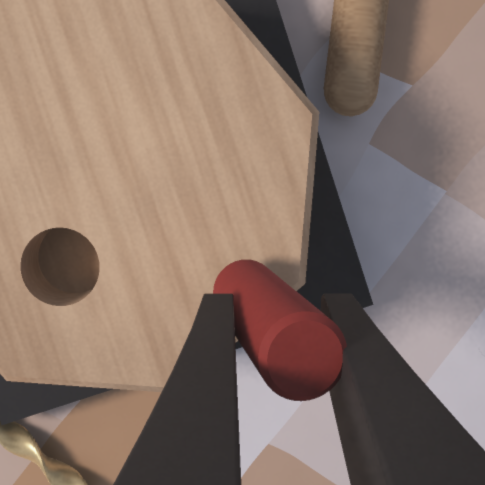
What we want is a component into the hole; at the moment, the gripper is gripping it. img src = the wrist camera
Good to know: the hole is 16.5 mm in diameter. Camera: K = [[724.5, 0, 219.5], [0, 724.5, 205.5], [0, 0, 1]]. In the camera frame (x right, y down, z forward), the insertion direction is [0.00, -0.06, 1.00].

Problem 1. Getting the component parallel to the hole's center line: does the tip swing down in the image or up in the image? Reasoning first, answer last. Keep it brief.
Tip at (244, 290)
30 mm back along its center line: (279, 329)
If it were straight, that would be at (250, 323)
The difference has a component of 6.3 px down in the image
At about 6.13 px/mm, that's 6.3 / 6.13 = 1.0 mm
Its rear end leans asin(1.0 / 30) = 2° that way, so its tip points up in the image
Answer: Down
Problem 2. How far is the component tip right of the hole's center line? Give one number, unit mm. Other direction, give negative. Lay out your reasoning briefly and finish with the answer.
Tip at (244, 290), hole at (60, 266)
Gap along the axis ≈ 4.7 mm
Pushed straight in, it lands at (243, 286)
Its miss has a component of 183.3 px right
Scale that way ≈ 4.79 px/mm
Offset = 183.3 / 4.79 = 38.3 mm
Answer: 38.3
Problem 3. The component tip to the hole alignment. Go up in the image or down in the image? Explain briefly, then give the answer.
Tip at (244, 290), hole at (60, 266)
Gap along the axis ≈ 4.7 mm
Pushed straight in, it lands at (243, 286)
Its miss has a component of 19.4 px down in the image
Scale that way ≈ 4.76 px/mm
Offset = 19.4 / 4.76 = 4.1 mm
Answer: Up
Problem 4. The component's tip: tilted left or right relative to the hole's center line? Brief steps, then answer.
Tip at (244, 290)
30 mm back along its center line: (279, 329)
If it were straight, that would be at (250, 323)
The difference has a component of 28.8 px right
At about 6.2 px/mm, that's 28.8 / 6.2 = 4.6 mm
Its rear end leans asin(4.6 / 30) = 9° that way, so its tip points left
Answer: Left
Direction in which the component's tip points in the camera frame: [-0.15, -0.10, 0.98]
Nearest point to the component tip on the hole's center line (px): (54, 270)
